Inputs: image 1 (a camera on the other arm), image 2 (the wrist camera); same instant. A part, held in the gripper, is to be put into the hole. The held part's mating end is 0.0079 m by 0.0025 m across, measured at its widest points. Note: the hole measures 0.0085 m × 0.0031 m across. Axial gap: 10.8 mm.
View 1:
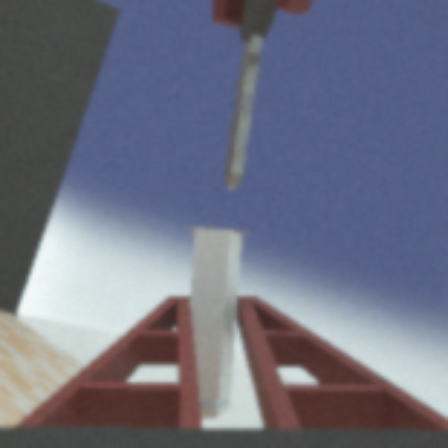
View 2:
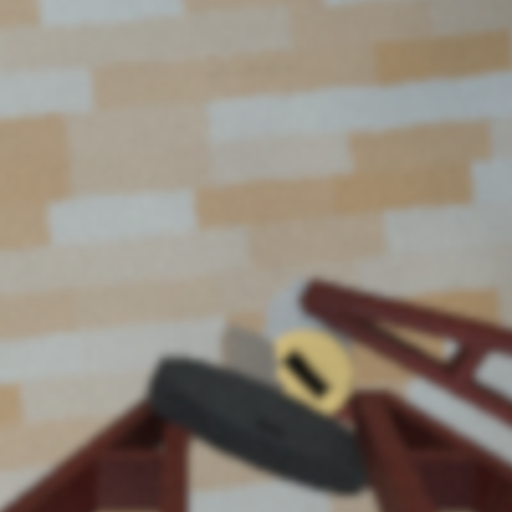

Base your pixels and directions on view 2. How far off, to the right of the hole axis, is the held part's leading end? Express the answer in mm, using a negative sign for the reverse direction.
-9.1

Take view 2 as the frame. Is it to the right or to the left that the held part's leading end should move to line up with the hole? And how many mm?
9.1 mm right

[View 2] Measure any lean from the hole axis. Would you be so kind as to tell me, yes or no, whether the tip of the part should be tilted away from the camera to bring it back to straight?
No

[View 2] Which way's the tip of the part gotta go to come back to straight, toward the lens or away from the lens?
Toward

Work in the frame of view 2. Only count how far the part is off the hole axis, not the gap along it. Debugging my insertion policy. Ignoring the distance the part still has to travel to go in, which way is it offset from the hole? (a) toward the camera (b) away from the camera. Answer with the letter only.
a

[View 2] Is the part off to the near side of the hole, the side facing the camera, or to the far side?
near

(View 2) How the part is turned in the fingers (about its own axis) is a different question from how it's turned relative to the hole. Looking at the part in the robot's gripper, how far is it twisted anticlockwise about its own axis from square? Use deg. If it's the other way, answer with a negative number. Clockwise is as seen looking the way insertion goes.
-23.1

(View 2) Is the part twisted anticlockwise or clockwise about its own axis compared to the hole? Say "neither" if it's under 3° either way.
Anticlockwise

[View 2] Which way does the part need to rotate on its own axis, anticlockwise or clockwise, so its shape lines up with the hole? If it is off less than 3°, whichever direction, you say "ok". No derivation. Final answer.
Clockwise

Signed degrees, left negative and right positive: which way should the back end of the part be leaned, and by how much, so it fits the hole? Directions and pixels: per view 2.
-4.3°

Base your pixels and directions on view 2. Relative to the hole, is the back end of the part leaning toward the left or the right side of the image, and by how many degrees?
Toward the right side, 4.3 degrees
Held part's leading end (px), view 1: [231, 187]
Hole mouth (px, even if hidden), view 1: [218, 231]
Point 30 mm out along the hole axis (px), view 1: [228, 92]
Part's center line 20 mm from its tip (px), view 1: [244, 100]
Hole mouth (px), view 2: [306, 374]
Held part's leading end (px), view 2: [248, 338]
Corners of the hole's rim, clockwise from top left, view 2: [279, 361], [295, 347], [332, 388], [317, 401]
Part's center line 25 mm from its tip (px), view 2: [254, 378]
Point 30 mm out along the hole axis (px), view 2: [303, 436]
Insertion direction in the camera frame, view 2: [0.07, -0.17, 0.98]
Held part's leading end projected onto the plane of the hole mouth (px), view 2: [251, 320]
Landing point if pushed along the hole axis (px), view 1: [228, 235]

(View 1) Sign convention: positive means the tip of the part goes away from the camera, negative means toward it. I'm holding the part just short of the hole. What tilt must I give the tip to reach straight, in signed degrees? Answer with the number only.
-2.1

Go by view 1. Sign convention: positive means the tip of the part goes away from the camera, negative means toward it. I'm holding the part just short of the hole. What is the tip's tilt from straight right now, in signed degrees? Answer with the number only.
2.1

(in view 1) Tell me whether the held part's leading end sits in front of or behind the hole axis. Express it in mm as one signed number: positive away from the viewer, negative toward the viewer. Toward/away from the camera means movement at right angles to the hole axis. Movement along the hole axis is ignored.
11.6

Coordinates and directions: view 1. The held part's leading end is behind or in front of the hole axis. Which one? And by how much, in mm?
11.6 mm behind
